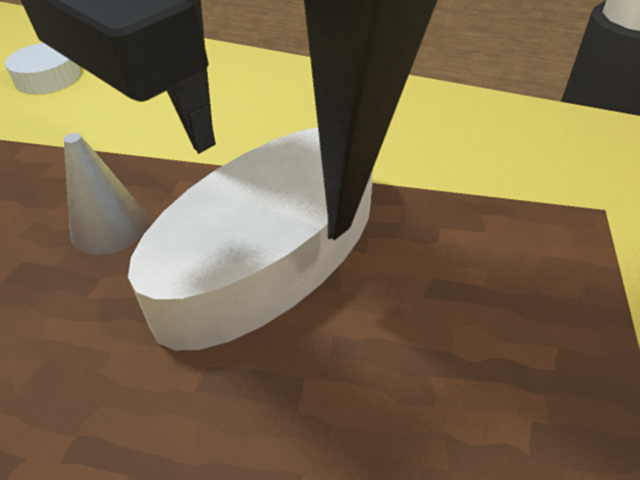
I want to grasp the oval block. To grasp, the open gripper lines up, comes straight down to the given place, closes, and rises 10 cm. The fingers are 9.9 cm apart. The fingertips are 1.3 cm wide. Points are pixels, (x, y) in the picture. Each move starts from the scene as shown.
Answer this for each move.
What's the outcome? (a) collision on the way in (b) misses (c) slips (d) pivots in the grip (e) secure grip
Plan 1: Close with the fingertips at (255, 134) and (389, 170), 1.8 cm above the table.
c
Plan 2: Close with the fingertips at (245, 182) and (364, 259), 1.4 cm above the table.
e
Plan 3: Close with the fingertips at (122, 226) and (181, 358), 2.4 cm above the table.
c
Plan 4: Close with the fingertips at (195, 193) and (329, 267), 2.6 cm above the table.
e
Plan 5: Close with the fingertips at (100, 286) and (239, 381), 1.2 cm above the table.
c
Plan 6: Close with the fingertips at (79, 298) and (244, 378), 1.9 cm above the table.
c
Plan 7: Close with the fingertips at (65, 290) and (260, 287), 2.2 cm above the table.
a
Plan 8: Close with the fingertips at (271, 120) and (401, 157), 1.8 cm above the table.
b
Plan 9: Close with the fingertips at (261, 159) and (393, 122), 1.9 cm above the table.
b
